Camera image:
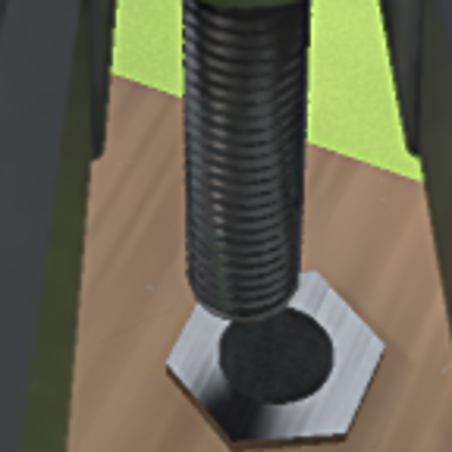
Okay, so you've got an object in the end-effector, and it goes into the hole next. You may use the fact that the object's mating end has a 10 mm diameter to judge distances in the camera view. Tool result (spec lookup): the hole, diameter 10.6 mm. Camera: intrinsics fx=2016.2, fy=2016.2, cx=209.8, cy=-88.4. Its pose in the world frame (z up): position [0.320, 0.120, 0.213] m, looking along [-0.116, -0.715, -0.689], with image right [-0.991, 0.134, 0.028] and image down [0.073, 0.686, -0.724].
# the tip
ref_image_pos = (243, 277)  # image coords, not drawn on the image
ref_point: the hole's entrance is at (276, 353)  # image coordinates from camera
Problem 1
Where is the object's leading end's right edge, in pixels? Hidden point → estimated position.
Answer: (298, 281)

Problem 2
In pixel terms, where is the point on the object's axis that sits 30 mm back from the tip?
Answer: (246, 47)

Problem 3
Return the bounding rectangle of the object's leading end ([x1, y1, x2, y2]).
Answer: [188, 232, 298, 324]

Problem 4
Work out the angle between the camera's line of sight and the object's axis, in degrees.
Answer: 35.1 deg

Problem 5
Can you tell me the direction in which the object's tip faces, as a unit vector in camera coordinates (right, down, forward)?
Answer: [0.00, 0.71, 0.70]

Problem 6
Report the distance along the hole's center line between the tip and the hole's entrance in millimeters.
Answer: 10.4 mm

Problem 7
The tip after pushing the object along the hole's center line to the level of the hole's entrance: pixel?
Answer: (238, 346)

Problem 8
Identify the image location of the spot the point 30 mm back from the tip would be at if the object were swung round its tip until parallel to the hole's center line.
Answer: (258, 41)

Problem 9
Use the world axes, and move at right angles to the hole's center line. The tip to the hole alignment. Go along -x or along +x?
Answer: -x

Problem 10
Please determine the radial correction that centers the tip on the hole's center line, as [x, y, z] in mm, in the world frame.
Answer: [-3.2, 1.2, 0.0]

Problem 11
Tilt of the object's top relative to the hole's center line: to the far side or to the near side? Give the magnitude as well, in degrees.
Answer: Near side, 1.3 deg

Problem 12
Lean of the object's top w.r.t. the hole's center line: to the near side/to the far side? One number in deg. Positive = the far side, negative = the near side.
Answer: -1.3

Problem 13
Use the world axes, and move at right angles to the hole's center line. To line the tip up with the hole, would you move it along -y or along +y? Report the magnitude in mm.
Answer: +y, 1.2 mm

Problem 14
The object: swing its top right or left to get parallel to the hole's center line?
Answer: Right

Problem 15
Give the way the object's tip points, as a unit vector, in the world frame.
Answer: [-0.03, -0.02, -1.00]

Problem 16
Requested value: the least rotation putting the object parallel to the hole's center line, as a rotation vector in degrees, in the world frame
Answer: [1, -2, 0]

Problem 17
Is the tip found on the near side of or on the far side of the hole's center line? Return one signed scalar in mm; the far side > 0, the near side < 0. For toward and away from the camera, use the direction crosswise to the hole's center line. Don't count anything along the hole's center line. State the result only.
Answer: 0.4

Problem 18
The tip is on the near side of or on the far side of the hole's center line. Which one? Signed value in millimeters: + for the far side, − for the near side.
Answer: 0.4

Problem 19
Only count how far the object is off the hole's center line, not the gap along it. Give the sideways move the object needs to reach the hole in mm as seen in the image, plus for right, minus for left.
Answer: +3.4 mm
